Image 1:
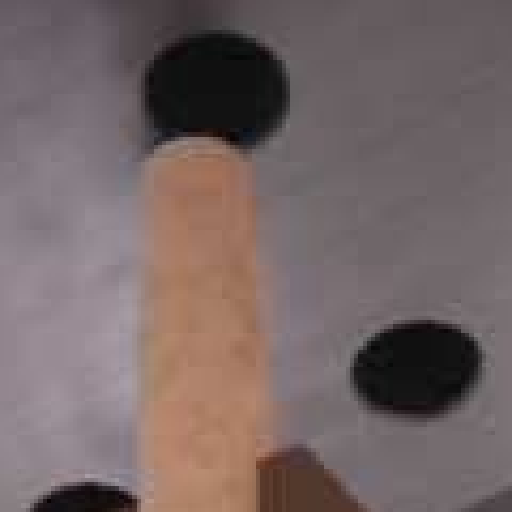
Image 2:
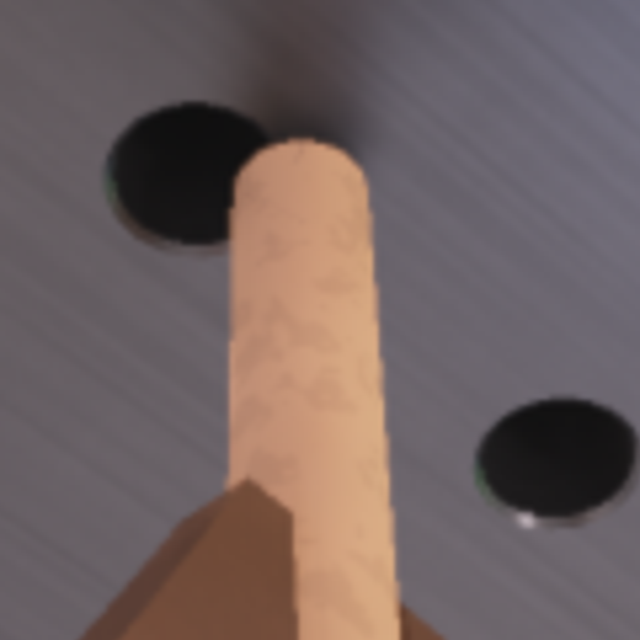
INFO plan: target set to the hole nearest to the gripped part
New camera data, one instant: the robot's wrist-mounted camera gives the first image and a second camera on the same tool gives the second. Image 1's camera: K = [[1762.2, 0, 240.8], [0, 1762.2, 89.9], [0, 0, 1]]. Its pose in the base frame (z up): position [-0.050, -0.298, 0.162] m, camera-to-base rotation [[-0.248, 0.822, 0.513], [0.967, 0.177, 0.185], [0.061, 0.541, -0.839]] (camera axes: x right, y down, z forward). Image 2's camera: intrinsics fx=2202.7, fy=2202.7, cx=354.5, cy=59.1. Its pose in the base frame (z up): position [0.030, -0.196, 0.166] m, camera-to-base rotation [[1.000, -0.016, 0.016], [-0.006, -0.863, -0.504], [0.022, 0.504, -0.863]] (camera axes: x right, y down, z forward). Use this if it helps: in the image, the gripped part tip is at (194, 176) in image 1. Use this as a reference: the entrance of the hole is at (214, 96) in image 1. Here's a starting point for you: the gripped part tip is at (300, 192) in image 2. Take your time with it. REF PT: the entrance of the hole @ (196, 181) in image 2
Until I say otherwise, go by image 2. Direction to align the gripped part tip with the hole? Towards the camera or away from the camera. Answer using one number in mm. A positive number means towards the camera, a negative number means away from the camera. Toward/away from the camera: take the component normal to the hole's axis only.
-0.4

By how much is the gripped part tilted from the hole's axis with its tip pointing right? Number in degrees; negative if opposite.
-1

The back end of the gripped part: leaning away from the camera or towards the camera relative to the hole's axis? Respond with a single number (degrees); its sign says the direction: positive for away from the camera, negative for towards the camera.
+1

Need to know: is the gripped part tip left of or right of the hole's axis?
right
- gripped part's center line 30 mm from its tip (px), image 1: (204, 446)
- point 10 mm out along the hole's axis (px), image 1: (221, 170)
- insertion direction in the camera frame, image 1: [-0.06, -0.54, 0.84]
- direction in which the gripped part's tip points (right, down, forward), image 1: [-0.04, -0.55, 0.83]
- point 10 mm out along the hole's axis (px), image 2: (190, 272)
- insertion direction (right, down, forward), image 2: [-0.02, -0.50, 0.86]
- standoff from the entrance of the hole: 1.5 mm
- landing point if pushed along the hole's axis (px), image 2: (300, 180)
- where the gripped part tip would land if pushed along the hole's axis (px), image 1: (194, 165)
